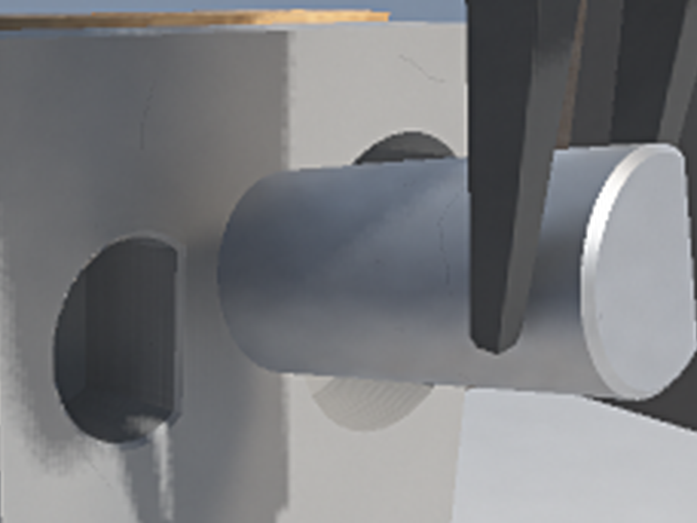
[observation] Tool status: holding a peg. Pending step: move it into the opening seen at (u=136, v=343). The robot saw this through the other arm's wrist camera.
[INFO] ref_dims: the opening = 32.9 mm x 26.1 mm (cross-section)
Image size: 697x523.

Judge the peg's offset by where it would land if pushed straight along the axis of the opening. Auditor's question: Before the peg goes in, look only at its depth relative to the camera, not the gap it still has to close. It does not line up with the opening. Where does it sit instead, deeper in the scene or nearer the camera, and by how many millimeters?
Deeper in the scene, 17.9 mm

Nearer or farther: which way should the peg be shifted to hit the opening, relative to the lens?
Nearer

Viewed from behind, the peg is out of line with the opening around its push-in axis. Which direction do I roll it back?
Clockwise

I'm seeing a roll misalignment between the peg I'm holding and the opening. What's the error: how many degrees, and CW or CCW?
11° CCW

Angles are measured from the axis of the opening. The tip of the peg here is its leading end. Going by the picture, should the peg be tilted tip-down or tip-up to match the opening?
tip-up

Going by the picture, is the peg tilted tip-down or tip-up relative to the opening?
tip-down

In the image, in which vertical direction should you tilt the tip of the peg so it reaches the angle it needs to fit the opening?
Up

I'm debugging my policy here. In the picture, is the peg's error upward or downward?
Upward

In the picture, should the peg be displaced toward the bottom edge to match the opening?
Yes

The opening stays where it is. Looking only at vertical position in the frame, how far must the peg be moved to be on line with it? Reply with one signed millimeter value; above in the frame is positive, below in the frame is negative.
-15.7 mm

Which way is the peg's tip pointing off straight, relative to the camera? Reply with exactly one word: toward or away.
away

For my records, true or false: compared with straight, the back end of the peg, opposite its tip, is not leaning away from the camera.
True

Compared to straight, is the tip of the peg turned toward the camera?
No
